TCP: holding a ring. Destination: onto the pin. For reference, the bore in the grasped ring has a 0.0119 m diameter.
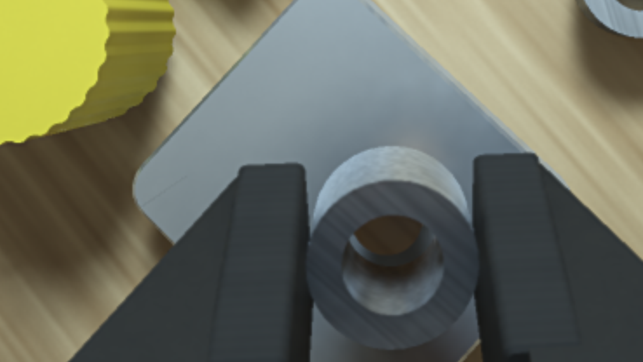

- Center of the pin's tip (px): (386, 217)
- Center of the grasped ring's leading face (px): (391, 221)
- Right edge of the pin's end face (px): (422, 218)
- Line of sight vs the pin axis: 12°
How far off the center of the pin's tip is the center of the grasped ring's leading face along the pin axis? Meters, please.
Can't tell exactly when looking along the axis: about 0.000 to 0.015 m. A look from the side would help.
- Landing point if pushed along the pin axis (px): (393, 216)
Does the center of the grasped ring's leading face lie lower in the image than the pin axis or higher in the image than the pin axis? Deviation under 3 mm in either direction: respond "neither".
neither
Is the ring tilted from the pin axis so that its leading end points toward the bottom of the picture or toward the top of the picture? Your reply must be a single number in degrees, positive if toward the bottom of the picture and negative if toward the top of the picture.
-9
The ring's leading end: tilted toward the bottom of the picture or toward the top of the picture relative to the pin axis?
Up
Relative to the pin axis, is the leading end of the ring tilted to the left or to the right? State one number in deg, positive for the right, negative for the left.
-6
